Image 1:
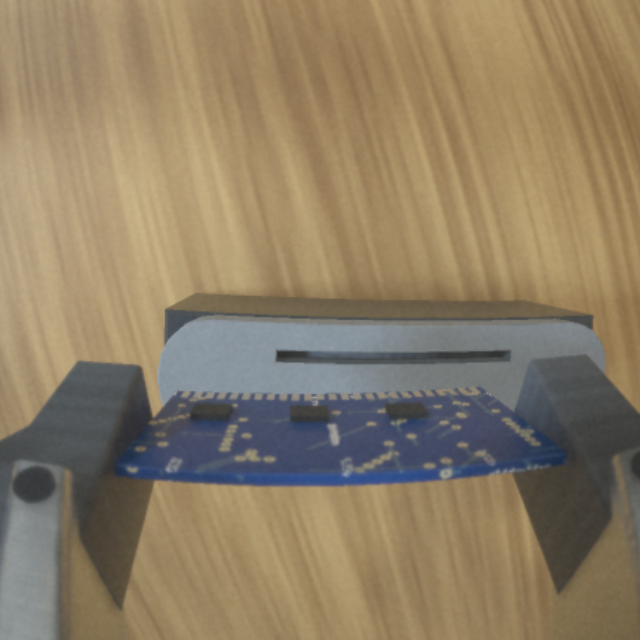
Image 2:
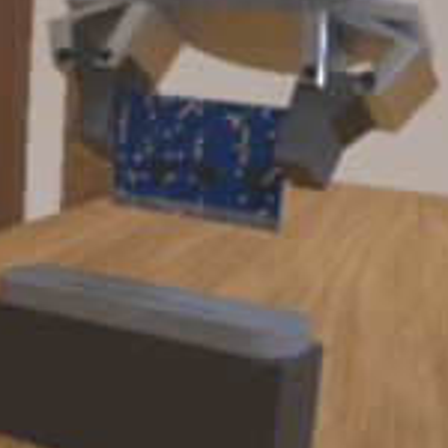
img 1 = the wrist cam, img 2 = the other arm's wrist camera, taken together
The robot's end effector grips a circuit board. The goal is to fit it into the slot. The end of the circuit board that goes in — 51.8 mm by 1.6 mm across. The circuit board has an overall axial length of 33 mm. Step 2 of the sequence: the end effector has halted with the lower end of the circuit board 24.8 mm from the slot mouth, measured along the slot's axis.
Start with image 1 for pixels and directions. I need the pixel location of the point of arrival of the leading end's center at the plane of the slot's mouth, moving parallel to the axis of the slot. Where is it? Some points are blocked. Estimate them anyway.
[320, 365]
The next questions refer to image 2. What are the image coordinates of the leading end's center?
[191, 217]
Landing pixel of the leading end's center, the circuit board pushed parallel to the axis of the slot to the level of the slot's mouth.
[185, 304]
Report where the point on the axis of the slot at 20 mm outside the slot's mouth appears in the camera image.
[135, 227]
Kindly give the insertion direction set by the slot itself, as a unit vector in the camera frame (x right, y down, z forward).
[-0.06, 0.94, 0.35]
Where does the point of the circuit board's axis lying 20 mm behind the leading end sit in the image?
[197, 145]
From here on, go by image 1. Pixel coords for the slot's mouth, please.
[400, 358]
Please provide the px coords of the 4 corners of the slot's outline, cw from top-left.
[277, 350], [512, 350], [511, 361], [276, 362]
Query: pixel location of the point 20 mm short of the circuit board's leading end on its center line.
[340, 439]
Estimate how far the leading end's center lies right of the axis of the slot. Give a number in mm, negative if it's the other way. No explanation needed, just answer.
-17.1
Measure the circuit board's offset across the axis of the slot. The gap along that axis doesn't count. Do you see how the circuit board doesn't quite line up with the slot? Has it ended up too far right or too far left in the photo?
It's ended up too far left.
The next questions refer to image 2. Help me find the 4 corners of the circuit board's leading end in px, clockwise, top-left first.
[112, 204], [115, 204], [276, 231], [274, 232]
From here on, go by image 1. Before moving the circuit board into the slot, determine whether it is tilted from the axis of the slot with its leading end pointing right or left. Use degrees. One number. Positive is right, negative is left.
1.6
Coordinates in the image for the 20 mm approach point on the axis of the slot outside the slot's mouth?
[423, 381]
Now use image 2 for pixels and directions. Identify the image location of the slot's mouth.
[132, 295]
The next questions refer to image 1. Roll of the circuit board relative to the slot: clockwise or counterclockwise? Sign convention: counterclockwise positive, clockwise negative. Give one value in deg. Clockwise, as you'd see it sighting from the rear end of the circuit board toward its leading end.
2.2
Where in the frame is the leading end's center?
[331, 397]
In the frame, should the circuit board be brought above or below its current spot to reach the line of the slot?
Above
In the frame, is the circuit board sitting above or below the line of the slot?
Below
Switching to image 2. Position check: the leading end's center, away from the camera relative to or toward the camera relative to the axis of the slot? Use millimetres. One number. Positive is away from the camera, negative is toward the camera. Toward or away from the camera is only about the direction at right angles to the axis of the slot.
-7.7
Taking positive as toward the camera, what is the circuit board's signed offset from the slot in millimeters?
+7.7 mm
